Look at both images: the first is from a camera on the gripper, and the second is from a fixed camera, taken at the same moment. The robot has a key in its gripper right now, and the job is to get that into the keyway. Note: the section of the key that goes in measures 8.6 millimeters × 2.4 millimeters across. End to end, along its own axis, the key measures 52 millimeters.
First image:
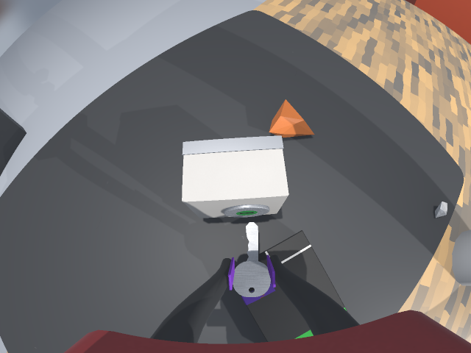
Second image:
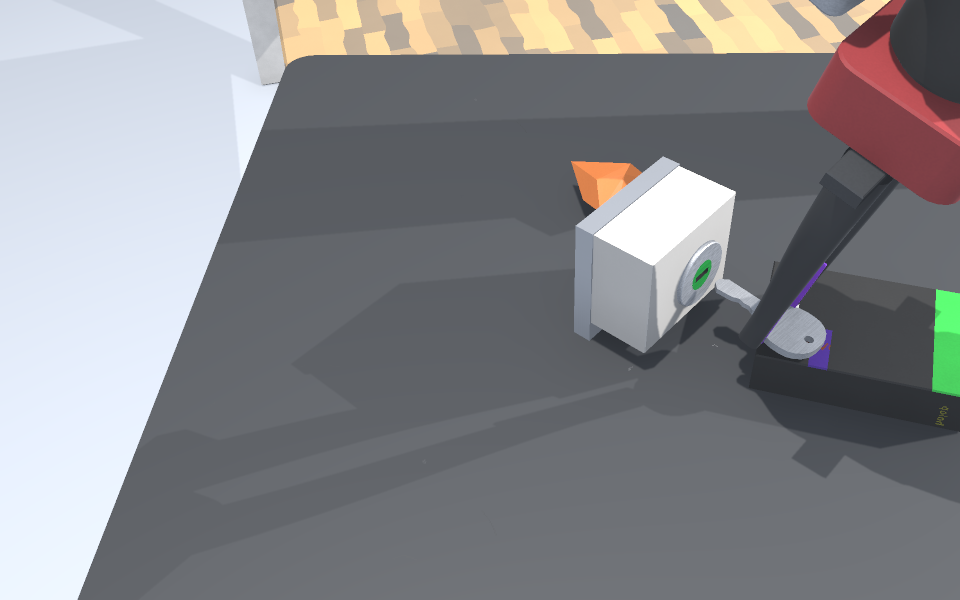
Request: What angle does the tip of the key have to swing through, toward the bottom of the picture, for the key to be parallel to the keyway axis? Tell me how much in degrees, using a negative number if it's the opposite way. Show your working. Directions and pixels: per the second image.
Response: Tip at (716, 282)
50 mm back along its center line: (814, 346)
If it were straight, that would be at (820, 335)
The difference has a component of 12.4 px toward the bottom of the picture
At about 2.45 px/mm, that's 12.4 / 2.45 = 5.1 mm
Its rear end leans asin(5.1 / 50) = 6° that way, so its tip points toward the top of the picture
So: 6
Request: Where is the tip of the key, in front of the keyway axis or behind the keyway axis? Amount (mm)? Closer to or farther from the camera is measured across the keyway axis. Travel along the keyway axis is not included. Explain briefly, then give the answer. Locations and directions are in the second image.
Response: The second image: tip at (716, 282), keyway at (701, 274)
The first image: tip at (251, 222), keyway at (246, 213)
Let g be the gap along the axis, d the offset away from the second image's camera, and s the offset downward in the second image
s ≈ 0.0 mm
In the second image it looks 7.1 mm out along the axis: 0.93 g + 0.36 d = 7.1
In the first image it looks 2.9 mm across the axis (right is positive): 0.68 d - 0.73 s = 2.9
Solving: g = 6.0 mm, d = 4.3 mm
So: 4.3 mm behind
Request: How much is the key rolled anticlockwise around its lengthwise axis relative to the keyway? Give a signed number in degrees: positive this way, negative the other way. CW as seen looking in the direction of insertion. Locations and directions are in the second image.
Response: -2
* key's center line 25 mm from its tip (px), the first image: (251, 258)
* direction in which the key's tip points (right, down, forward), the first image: [0.00, -0.95, 0.30]
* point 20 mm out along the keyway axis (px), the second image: (741, 295)
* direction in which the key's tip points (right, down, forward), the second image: [-0.69, -0.53, 0.48]
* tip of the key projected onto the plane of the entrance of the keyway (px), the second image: (705, 276)
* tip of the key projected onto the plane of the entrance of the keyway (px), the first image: (251, 213)
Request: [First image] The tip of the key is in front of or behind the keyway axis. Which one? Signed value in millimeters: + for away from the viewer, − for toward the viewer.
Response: 3.2
